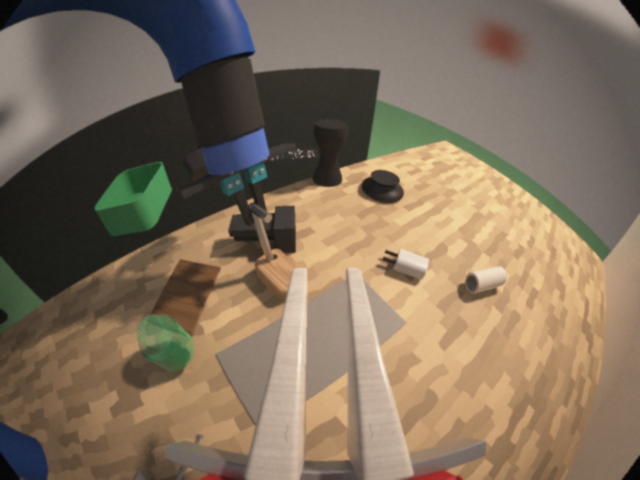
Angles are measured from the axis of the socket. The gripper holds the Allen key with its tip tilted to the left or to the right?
The tip is tilted to the right.
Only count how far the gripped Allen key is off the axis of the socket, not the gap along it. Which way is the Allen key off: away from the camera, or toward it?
toward
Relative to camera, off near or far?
Near
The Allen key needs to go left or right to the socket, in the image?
Right
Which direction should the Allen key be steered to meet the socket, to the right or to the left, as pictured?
It should be steered to the right.
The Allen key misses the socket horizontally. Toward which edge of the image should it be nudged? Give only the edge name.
right
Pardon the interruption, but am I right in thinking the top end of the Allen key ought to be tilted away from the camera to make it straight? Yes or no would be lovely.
No
